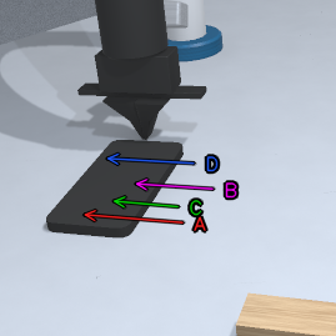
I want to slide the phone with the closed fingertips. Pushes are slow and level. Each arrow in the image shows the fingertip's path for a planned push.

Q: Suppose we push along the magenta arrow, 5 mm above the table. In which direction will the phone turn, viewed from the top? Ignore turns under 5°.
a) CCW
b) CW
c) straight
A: c

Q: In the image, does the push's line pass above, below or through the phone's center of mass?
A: Through it

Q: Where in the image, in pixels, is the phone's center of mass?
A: (120, 183)
